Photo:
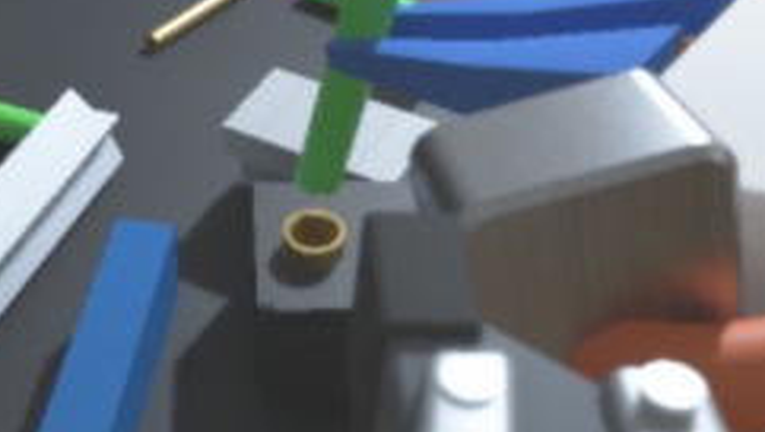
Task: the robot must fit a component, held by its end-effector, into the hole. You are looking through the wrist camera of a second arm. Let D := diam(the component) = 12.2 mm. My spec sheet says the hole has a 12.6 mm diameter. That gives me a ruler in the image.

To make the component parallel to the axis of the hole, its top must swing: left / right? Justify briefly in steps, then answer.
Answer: Tip at [317, 183]
50 mm back along its center line: [363, 25]
If it were straight, that would be at [326, 19]
The difference has a component of 37.0 px right
At about 4.39 px/mm, that's 37.0 / 4.39 = 8.4 mm
Its top leans asin(8.4 / 50) = 10° that way, so its tip points left
=> Left

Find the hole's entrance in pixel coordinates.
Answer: [314, 230]

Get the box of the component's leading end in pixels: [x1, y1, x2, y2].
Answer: [299, 170, 334, 196]

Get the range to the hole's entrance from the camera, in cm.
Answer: 33.2 cm

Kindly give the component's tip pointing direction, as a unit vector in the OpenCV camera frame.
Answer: [-0.14, 0.68, 0.72]

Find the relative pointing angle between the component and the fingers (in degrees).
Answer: 63

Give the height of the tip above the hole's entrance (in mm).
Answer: 16.7

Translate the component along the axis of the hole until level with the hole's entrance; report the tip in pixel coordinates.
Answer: [314, 230]
